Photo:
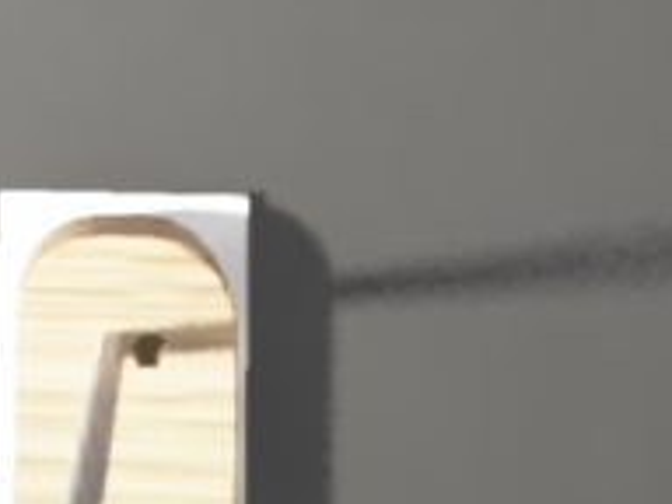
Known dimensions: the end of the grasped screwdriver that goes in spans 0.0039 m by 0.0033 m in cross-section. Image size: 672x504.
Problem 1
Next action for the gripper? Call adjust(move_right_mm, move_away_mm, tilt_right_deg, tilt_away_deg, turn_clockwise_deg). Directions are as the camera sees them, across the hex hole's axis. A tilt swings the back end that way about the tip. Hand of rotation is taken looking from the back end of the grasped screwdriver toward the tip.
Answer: adjust(4.8, 1.3, 5, 1, -1)
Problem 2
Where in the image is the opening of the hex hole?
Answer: (150, 351)
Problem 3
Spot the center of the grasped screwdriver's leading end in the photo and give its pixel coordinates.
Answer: (111, 345)
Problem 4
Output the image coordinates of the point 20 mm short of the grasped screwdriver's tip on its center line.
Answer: (99, 409)
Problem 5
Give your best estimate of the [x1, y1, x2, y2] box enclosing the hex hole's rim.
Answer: [132, 334, 167, 368]
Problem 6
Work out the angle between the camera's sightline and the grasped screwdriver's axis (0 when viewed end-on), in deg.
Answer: 20
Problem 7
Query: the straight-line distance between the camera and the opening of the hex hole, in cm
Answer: 19.9 cm
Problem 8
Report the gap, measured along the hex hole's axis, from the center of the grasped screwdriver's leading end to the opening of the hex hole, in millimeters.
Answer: 0.3
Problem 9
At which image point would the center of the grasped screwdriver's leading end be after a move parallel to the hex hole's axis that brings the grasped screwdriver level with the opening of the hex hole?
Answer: (110, 345)
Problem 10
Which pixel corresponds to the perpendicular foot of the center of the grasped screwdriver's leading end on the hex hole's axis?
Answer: (150, 352)
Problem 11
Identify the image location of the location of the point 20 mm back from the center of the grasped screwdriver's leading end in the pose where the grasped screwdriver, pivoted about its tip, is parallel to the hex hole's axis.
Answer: (117, 409)
